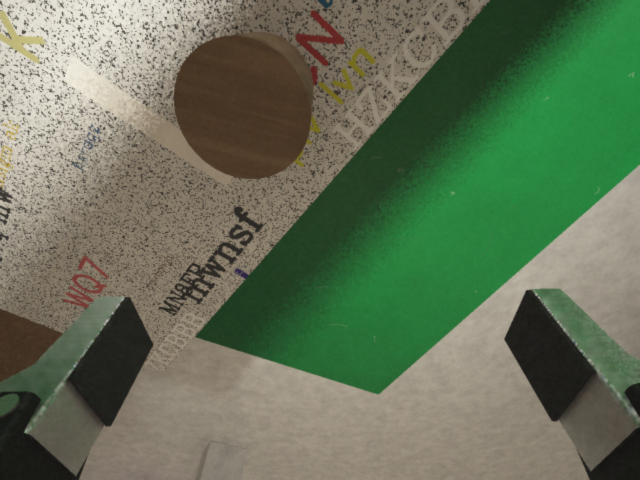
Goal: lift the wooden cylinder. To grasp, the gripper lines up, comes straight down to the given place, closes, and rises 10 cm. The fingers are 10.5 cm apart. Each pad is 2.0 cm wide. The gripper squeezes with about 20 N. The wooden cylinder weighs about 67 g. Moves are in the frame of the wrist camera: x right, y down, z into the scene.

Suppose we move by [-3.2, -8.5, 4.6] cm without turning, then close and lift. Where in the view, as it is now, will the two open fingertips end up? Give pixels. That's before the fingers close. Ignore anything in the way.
[127, 97] and [371, 90]

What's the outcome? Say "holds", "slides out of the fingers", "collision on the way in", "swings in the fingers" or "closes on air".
holds

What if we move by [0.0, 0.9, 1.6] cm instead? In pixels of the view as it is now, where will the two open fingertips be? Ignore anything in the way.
[171, 335] and [485, 330]

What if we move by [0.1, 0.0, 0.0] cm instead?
[146, 321] and [517, 314]
